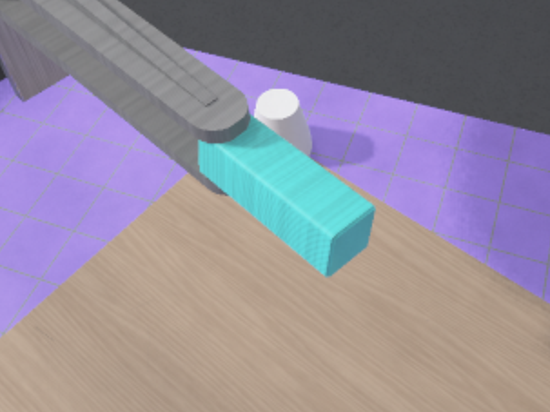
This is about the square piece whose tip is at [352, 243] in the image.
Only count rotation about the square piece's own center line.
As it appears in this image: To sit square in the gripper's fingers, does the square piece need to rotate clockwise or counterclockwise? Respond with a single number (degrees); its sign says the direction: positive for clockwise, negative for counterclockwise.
-10
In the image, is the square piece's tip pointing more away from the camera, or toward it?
toward
